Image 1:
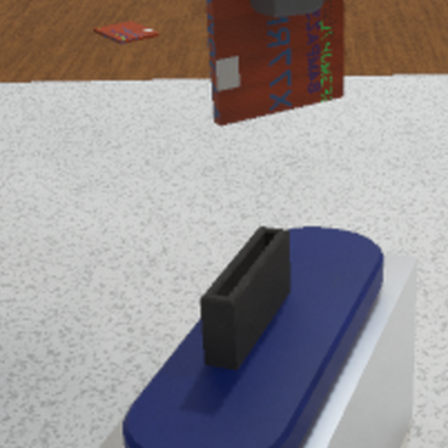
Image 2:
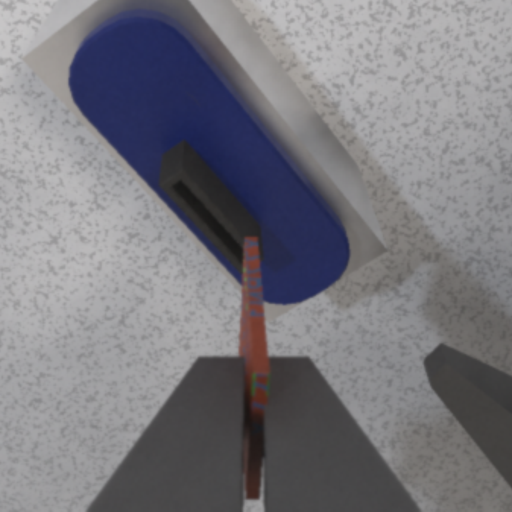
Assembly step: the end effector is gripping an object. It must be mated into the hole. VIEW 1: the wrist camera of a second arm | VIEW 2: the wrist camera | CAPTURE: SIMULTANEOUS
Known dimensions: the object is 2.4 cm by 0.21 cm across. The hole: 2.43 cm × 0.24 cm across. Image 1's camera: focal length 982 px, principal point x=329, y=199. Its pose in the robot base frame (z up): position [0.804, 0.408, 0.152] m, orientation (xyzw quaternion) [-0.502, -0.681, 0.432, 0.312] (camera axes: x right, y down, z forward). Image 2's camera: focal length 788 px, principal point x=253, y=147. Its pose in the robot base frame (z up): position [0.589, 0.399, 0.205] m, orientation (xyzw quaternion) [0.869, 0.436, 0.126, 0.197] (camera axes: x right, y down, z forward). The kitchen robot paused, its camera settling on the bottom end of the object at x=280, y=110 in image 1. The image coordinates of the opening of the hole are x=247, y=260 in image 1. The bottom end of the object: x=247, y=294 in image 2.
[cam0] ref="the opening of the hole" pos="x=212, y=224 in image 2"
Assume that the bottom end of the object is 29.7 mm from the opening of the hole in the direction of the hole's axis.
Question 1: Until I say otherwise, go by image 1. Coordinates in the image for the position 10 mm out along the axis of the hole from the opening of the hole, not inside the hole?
x=244, y=211
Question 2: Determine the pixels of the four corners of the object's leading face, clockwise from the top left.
x=213, y=123, x=337, y=94, x=344, y=97, x=219, y=127
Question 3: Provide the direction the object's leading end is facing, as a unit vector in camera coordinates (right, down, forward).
[0.01, 0.90, 0.43]
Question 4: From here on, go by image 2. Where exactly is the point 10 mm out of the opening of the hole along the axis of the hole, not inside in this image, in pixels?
x=212, y=251
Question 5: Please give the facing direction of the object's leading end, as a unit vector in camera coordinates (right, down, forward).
[-0.05, -0.45, 0.89]
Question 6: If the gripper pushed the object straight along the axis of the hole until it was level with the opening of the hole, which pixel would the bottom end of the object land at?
x=241, y=205
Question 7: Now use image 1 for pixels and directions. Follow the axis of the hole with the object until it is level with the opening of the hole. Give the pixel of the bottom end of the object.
x=286, y=266
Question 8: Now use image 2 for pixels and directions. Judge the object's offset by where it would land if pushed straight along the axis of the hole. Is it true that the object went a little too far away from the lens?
No
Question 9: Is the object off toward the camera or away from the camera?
toward the camera
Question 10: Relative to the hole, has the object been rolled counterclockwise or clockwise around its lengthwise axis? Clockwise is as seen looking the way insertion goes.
clockwise
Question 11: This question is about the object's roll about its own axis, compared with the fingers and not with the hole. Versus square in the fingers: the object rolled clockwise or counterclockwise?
clockwise
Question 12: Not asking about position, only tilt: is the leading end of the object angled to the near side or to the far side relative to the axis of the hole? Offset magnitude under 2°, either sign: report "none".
none
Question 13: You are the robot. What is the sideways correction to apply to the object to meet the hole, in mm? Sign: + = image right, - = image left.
-6.1 mm
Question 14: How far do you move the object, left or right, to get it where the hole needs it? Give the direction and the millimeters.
6.1 mm left
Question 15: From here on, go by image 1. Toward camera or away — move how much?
2.8 mm away from the camera.
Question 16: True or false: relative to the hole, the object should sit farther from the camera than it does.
True
